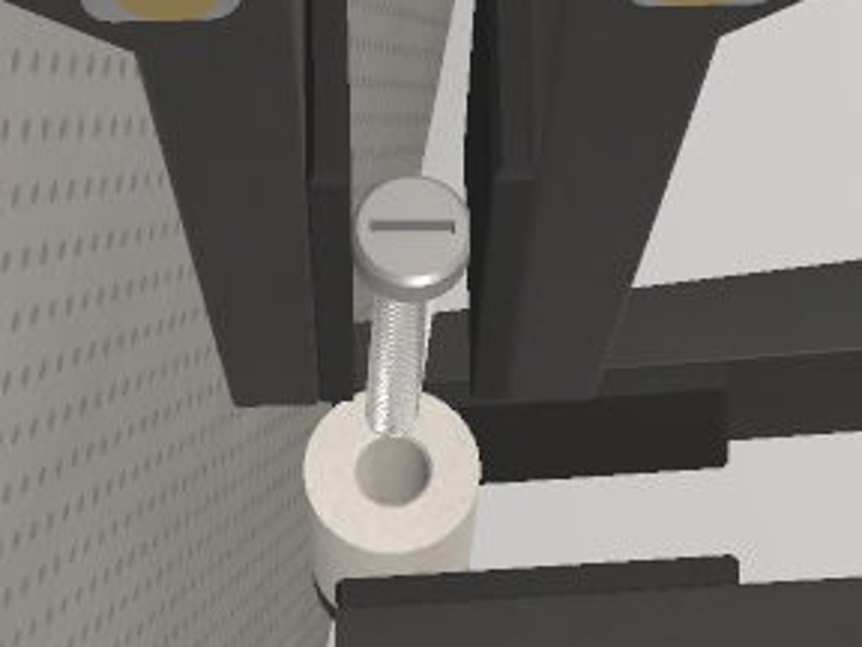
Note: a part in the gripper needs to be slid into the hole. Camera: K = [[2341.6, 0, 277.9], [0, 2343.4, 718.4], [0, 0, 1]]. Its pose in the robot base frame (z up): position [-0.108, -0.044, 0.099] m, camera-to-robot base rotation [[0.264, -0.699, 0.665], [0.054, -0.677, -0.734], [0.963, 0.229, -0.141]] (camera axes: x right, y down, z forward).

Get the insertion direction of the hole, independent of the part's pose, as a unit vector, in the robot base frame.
[0.48, -0.88, -0.04]

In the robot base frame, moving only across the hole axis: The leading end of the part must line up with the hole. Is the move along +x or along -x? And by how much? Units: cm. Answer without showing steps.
0.3 cm -x

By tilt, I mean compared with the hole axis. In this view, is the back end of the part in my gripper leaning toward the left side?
No

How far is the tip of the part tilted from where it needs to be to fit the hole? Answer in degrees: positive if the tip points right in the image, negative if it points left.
-2°

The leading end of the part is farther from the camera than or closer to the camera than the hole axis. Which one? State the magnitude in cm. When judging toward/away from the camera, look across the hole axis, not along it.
0.4 cm farther

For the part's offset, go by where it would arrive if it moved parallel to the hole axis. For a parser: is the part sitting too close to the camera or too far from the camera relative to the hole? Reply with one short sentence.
It is too far from the camera.

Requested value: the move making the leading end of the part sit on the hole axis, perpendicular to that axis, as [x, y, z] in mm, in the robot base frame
[-3.1, -1.7, 1.0]

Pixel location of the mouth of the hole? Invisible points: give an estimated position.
[391, 469]

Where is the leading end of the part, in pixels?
[391, 414]

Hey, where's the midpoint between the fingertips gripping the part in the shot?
[409, 274]

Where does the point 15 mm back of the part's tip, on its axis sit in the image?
[400, 327]

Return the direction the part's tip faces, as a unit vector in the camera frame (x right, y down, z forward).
[0.00, 0.27, 0.96]

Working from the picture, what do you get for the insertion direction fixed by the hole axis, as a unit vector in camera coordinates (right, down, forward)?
[0.04, 0.25, 0.97]

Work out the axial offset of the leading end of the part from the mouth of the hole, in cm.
0.2

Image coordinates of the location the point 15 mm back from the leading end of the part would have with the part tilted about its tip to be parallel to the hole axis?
[392, 331]

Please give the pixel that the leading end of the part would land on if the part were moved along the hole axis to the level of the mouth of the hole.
[390, 423]

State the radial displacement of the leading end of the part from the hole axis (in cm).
0.4
